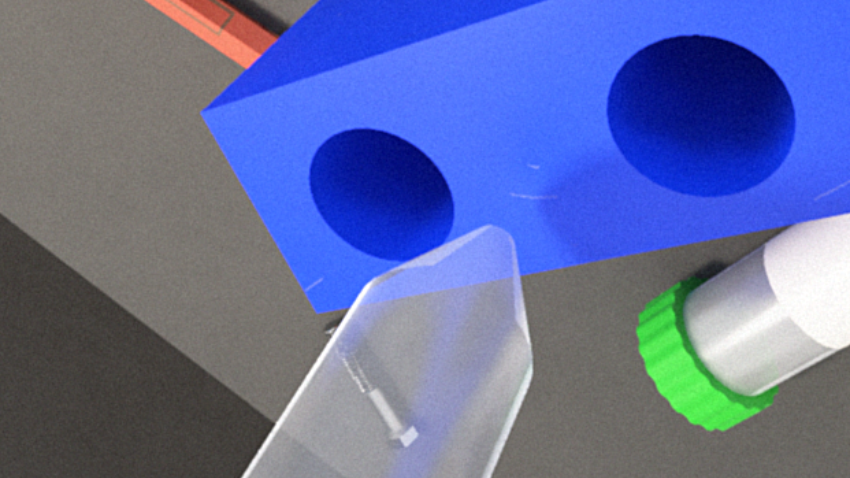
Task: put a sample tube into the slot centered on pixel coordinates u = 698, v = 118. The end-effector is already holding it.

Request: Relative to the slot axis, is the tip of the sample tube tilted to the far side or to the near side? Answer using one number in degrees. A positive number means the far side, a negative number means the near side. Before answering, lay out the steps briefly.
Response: Tip at x=494, y=242
30 mm back along its center line: x=411, y=401
If it were straight, that would be at x=413, y=395
The difference has a component of 5.8 px to the far side
At about 6.1 px/mm, that's 5.8 / 6.1 = 1.0 mm
Its rear end leans asin(1.0 / 30) = 2° that way, so its tip points to the near side
So: -2
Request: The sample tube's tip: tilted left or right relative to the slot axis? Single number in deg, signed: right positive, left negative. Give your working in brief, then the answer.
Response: Tip at x=494, y=242
30 mm back along its center line: x=411, y=401
If it were straight, that would be at x=413, y=395
The difference has a component of 0.3 px left
At about 8.98 px/mm, that's 0.3 / 8.98 = 0.0 mm
Its rear end leans asin(0.0 / 30) = 0° that way
So: 0
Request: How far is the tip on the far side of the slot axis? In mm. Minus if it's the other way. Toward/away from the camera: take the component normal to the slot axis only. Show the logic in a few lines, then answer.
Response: Tip at x=494, y=242, slot at x=698, y=118
Gap along the axis ≈ 11.0 mm
Pushed straight in, it lands at x=518, y=198
Its miss has a component of 144.2 px to the far side
Scale that way ≈ 6.26 px/mm
Offset = 144.2 / 6.26 = 23.0 mm
So: 23.0
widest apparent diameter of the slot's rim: 191 px
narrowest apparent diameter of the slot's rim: 160 px
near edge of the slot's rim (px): x=735, y=42
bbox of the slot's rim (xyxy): [606, 34, 795, 196]
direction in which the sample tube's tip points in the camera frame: [0.38, -0.51, 0.77]
